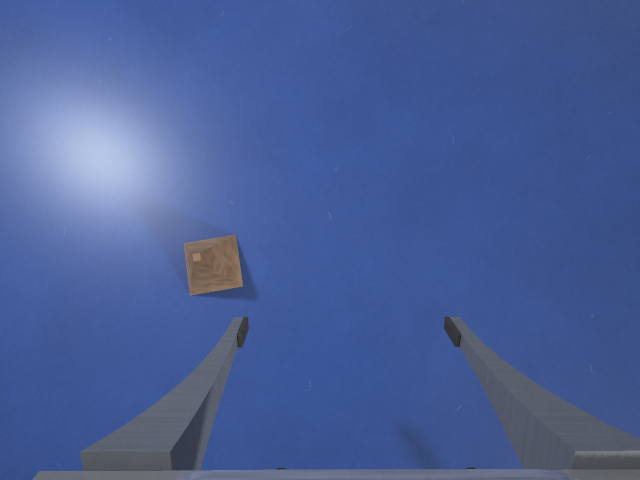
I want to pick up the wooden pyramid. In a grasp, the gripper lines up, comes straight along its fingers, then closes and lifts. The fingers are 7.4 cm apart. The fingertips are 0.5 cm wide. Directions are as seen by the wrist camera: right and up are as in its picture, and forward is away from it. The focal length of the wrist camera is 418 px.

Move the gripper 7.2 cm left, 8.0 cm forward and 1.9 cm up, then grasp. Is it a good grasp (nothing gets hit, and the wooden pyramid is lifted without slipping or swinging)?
Yes.
